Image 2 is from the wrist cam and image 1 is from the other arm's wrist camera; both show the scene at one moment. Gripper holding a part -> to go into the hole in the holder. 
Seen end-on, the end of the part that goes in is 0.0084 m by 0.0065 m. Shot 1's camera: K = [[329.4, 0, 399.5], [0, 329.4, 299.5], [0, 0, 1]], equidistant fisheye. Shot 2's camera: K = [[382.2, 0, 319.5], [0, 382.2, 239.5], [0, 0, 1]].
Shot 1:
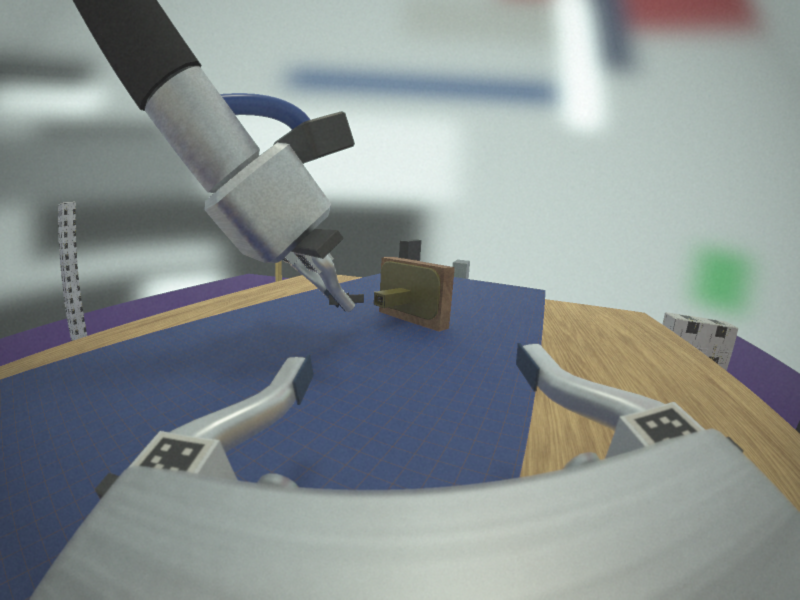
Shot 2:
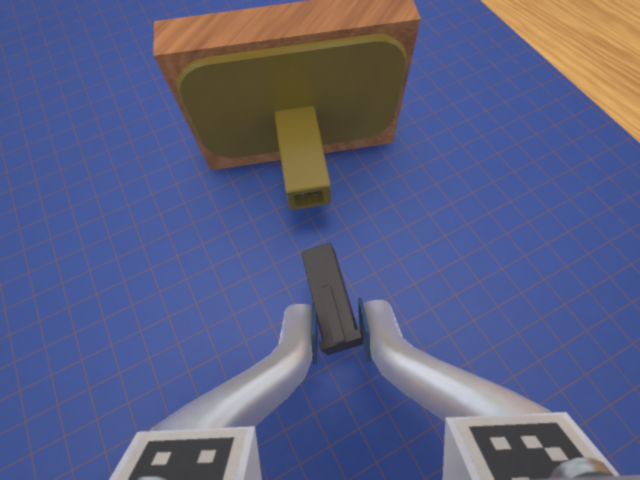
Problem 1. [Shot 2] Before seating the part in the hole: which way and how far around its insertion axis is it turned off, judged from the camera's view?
counterclockwise 12°
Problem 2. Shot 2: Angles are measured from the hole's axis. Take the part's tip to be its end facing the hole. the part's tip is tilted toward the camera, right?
no
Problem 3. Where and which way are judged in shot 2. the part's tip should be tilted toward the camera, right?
yes
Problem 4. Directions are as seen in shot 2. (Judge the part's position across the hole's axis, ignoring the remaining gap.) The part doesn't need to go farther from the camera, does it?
Yes, it does.
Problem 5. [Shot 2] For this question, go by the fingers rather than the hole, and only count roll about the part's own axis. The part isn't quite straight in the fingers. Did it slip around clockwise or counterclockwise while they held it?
It slipped around counterclockwise, 12 degrees.
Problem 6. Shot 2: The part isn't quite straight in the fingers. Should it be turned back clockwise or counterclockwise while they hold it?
It should be turned back clockwise, 12 degrees.
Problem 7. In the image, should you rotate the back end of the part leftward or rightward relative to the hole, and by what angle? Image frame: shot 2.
Leftward, 5°
